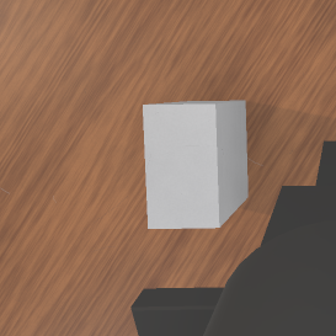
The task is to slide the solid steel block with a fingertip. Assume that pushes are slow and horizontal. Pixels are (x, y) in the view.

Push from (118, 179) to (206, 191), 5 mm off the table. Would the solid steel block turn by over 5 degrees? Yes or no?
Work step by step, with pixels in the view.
In the view, it goes mostly right.
The center of mass is at (202, 157). Projected to the push's height, it's at (215, 151).
The push's line passes below the center of mass.
Pushing right, below the center of mass, turns it counterclockwise.
Answer: Yes
